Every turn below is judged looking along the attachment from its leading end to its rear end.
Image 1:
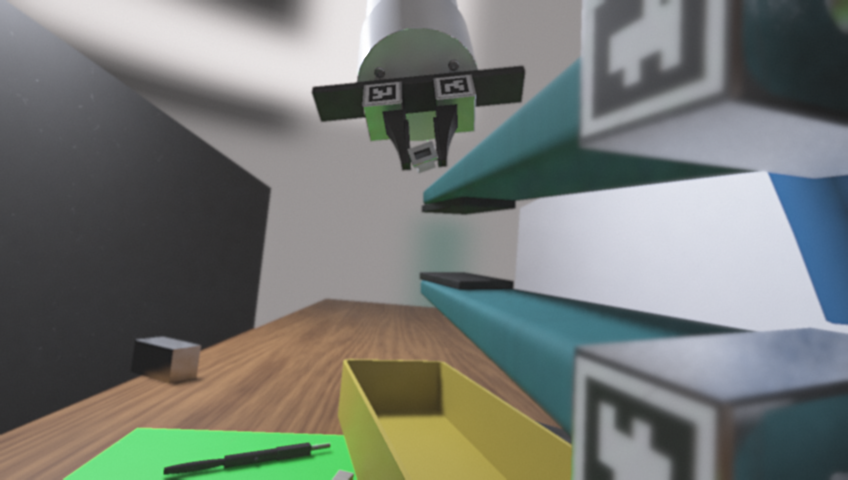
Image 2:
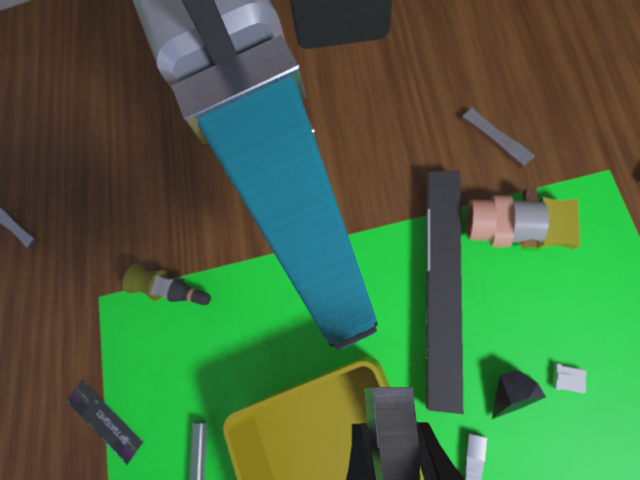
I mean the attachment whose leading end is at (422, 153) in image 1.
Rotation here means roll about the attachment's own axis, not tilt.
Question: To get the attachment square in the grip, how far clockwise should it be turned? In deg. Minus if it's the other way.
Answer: 14
